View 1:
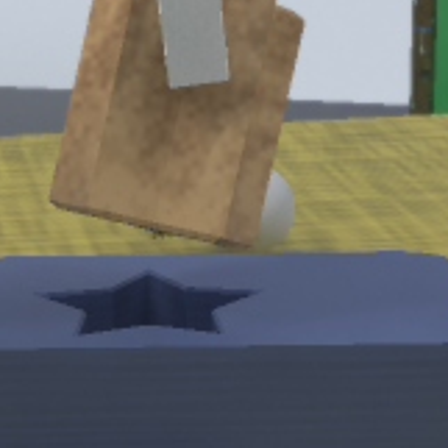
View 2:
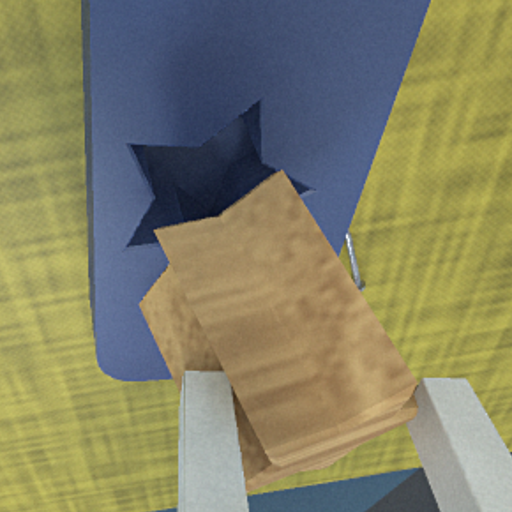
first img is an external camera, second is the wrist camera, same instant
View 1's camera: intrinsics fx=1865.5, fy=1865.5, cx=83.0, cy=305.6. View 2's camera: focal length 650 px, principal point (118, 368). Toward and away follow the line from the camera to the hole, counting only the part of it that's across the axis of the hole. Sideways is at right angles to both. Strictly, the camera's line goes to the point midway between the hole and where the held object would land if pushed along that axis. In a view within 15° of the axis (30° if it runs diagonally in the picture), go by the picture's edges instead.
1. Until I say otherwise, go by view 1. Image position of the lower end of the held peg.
(150, 229)
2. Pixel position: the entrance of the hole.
(148, 303)
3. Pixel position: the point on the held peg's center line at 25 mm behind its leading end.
(179, 99)
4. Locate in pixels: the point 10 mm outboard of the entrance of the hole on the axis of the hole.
(148, 253)
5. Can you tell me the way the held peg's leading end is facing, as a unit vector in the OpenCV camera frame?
[-0.22, 0.98, 0.03]
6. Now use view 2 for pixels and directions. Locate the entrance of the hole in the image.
(211, 196)
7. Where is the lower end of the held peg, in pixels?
(221, 244)
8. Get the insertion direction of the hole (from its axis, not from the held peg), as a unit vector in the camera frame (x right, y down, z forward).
[-0.11, -0.77, 0.63]
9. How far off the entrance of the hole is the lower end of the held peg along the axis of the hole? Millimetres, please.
15.1 mm
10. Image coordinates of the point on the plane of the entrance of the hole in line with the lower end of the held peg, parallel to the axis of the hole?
(206, 199)
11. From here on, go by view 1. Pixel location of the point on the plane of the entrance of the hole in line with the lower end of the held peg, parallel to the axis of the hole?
(151, 305)
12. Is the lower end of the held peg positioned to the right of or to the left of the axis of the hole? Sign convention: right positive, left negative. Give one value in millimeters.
0.6
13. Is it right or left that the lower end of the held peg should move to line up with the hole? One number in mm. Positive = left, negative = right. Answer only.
0.6
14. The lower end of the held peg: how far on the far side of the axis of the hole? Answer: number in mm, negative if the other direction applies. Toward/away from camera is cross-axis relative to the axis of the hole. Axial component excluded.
-1.0
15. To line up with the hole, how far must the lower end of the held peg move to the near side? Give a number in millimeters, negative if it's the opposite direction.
-1.0
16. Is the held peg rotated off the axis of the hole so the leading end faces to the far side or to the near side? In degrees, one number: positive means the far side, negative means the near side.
-15.9
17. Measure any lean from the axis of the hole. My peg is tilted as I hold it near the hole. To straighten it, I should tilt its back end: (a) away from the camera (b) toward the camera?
b
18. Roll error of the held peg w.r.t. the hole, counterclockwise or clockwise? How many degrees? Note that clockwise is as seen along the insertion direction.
Clockwise, 0.4°
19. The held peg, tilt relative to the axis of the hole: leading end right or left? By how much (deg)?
Left, 13.4°
